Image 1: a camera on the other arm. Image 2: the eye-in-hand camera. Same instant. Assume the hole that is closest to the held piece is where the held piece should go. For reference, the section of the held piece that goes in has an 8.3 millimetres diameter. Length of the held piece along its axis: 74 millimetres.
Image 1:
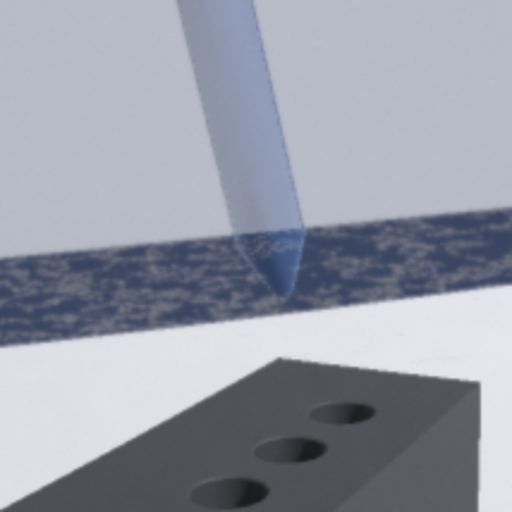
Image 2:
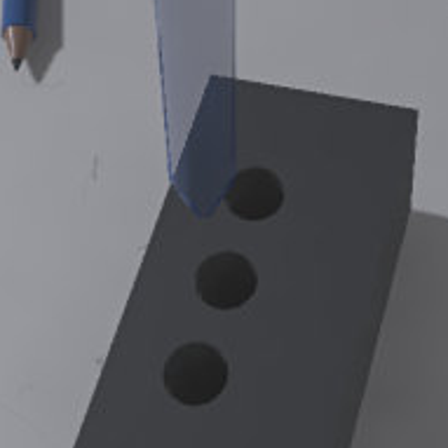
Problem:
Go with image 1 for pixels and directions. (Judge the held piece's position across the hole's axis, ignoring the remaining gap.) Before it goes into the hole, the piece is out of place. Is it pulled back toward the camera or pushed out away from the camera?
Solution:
Pulled back

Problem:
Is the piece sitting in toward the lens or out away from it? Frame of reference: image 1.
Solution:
in

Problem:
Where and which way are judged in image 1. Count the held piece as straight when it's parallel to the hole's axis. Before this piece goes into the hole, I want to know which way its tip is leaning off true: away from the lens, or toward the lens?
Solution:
Away from the lens

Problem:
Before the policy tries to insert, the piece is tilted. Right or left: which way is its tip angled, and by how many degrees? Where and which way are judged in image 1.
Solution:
Right, 10 degrees

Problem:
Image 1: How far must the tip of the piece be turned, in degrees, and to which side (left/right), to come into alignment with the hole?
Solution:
10 degrees, left

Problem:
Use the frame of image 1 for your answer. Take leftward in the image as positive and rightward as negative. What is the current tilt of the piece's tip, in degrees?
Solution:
-10°
